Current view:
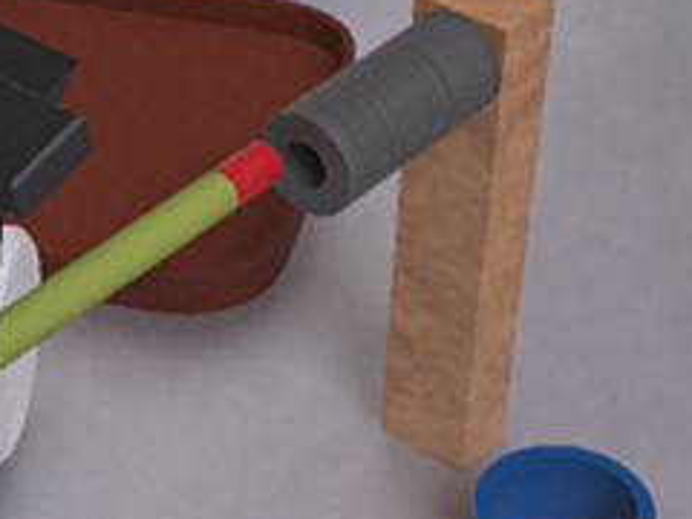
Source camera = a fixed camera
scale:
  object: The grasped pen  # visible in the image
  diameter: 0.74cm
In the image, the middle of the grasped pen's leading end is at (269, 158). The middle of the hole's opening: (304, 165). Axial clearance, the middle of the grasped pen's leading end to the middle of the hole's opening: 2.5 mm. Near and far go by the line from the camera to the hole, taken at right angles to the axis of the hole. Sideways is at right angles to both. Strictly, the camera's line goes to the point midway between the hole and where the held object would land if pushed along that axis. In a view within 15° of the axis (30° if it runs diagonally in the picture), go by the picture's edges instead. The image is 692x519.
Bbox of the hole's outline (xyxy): [284, 141, 325, 188]
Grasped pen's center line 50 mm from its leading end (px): (61, 299)
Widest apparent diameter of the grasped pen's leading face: 32 px
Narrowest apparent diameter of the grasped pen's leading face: 21 px
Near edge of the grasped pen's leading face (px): (278, 152)
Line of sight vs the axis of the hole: 49°
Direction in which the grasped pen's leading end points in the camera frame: [0.65, -0.43, 0.63]
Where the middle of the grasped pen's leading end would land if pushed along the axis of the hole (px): (278, 152)

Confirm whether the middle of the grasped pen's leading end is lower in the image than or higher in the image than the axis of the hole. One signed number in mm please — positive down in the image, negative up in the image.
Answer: -4

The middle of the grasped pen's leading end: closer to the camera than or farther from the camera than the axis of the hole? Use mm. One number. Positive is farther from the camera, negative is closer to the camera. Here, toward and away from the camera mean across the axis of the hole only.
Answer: 4

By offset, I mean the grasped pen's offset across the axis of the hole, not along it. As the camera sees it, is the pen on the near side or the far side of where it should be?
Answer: the far side
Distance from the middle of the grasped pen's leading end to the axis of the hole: 5 mm
